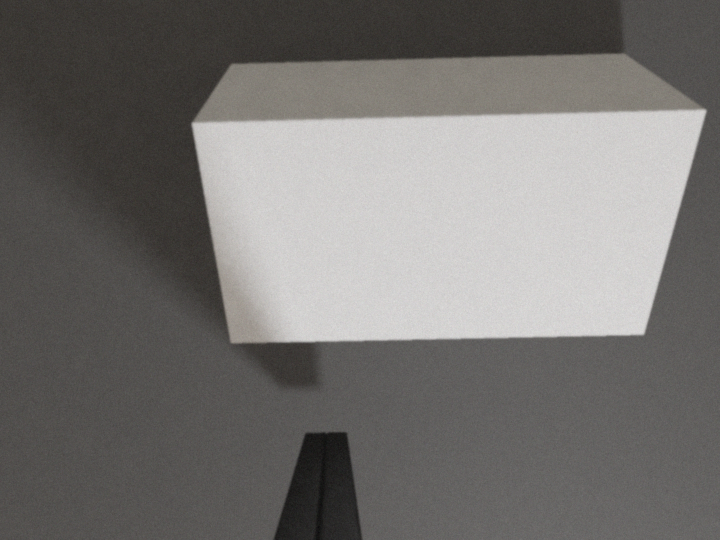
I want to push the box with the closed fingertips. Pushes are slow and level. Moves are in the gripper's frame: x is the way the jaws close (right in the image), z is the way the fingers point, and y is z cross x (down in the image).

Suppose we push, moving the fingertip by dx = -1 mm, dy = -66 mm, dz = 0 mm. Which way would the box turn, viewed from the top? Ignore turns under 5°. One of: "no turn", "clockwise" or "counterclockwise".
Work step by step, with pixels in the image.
The push goes from (328, 449) to (302, 178).
In the image, it goes mostly up.
The center of mass is at (431, 195). Projected to the push's height, it's at (430, 189).
The push's line passes left of the center of mass.
Pushing up, left of the center of mass, turns it clockwise.
Answer: clockwise

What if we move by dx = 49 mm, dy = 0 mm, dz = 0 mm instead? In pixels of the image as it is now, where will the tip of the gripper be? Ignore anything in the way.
(547, 445)
